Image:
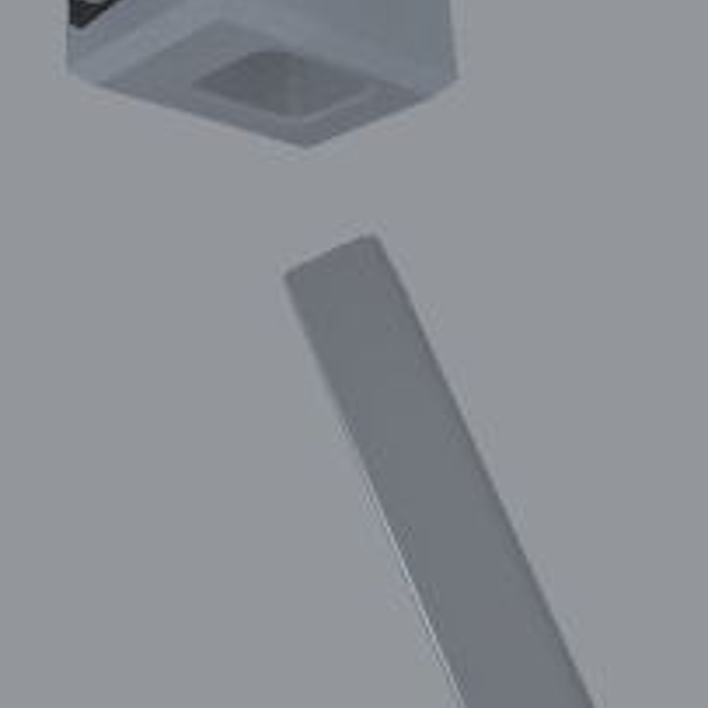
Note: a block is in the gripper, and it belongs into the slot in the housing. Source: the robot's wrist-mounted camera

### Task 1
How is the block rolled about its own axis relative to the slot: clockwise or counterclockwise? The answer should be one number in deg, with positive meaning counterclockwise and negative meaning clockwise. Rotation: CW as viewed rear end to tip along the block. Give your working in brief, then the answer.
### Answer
Across its tip, its midline runs from (299, 304) to (390, 261)
Matched to the slot, that would run from (312, 311) to (378, 253)
So it's rolled about 30° clockwise
So: -30

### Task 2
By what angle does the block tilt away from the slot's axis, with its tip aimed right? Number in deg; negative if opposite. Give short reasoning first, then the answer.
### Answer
Tip at (345, 282)
30 mm back along its center line: (445, 514)
If it were straight, that would be at (367, 546)
The difference has a component of 76.7 px right
At about 9.31 px/mm, that's 76.7 / 9.31 = 8.2 mm
Its rear end leans asin(8.2 / 30) = 16° that way, so its tip points left
So: -16

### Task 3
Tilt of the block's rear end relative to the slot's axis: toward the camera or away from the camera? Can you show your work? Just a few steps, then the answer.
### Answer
If it were straight, the block would be seen about 75° from end-on
It's seen about 61° from end-on
Its rear end leans 75 - 61 = 14° toward the camera, so its tip points away from the camera
So: Toward

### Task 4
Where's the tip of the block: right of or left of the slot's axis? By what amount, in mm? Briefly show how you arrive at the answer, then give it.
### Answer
Tip at (345, 282), slot at (283, 89)
Gap along the axis ≈ 21.3 mm
Pushed straight in, it lands at (331, 109)
Its miss has a component of 46.7 px right
Scale that way ≈ 8.64 px/mm
Offset = 46.7 / 8.64 = 5.4 mm
So: 5.4 mm right

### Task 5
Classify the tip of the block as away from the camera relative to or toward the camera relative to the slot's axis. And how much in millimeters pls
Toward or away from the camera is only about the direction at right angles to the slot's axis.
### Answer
7.1 mm away
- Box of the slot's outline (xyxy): [183, 48, 380, 125]
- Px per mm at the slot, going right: 8.8
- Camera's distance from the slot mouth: 15.4 cm
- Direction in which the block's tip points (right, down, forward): [-0.38, -0.83, 0.40]
